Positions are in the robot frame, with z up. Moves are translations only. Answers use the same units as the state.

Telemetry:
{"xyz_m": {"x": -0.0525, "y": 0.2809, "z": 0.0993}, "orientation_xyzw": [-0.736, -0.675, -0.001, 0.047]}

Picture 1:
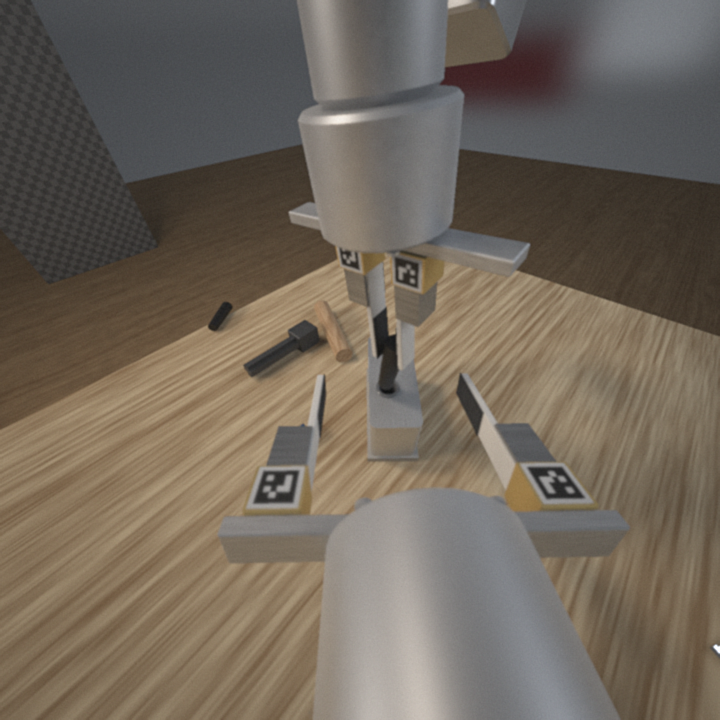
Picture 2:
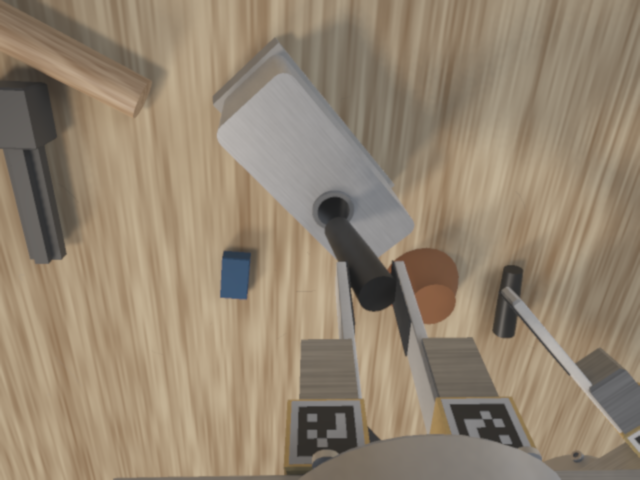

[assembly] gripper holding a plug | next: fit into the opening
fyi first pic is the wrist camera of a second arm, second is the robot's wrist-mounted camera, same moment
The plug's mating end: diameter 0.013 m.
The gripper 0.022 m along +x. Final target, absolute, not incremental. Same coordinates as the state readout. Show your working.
Now at {"x": -0.0525, "y": 0.2809, "z": 0.0993}
Move by {"x": 0.0220, "y": 0.0000, "z": 0.0000}
x: -0.0525 + 0.0220 = -0.0305
y: 0.2809 + 0.0000 = 0.2809
z: 0.0993 + 0.0000 = 0.0993
Final answer: {"x": -0.0305, "y": 0.2809, "z": 0.0993}
